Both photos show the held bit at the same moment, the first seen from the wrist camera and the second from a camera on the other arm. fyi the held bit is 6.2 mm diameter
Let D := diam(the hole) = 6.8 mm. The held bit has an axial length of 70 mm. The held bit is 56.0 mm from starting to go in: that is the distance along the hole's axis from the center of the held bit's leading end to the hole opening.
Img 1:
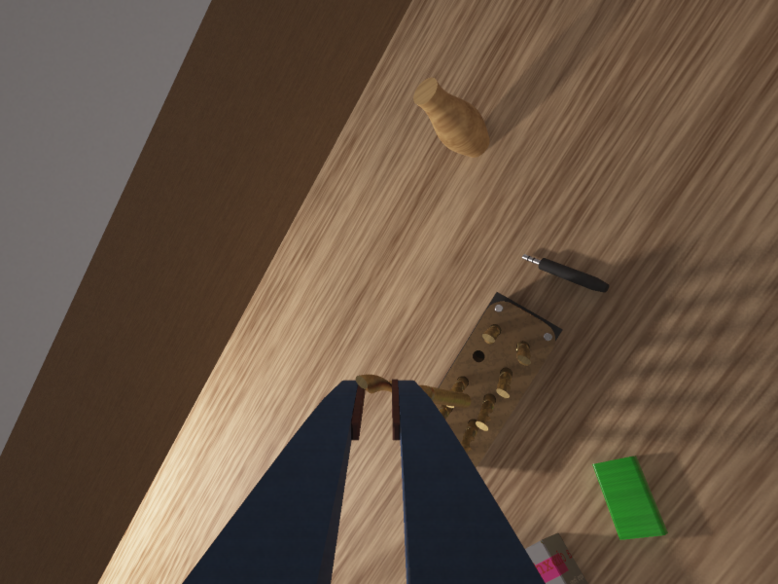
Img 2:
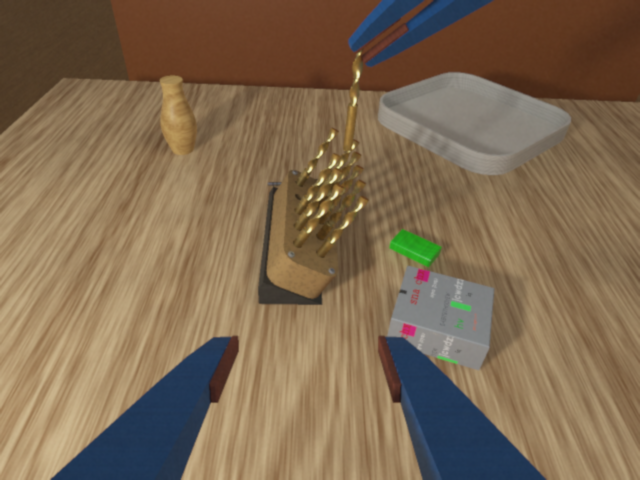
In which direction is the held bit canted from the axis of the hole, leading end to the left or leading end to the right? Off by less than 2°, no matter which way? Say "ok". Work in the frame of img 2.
Right

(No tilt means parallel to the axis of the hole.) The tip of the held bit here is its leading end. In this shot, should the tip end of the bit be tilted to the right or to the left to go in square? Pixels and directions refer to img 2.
It should be tilted to the left.

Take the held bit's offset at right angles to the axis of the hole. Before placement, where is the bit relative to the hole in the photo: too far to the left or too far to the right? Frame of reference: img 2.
It's too far to the right.

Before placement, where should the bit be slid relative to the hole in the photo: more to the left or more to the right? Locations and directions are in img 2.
It should be slid more to the left.

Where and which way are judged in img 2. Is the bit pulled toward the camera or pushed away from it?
pulled

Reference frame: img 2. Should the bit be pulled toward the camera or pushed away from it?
pushed
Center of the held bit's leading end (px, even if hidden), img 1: (465, 401)
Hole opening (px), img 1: (478, 356)
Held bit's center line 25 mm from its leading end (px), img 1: (435, 395)
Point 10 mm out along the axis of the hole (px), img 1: (477, 358)
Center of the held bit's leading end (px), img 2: (347, 149)
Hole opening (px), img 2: (298, 197)
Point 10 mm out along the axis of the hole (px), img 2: (305, 187)
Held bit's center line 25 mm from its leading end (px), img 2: (351, 113)
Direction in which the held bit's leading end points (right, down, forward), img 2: [-0.07, 0.78, 0.62]
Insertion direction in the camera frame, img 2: [-0.51, 0.66, 0.56]
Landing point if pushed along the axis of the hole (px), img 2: (305, 209)
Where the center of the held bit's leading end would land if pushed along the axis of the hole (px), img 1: (477, 378)

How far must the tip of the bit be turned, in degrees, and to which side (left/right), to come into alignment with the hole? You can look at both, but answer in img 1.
21 degrees, left

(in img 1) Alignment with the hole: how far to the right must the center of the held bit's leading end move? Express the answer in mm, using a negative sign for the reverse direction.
0.8

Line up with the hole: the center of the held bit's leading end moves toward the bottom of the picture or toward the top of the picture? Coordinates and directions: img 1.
Up

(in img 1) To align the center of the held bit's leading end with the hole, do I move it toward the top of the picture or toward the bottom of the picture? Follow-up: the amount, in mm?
12.5 mm up
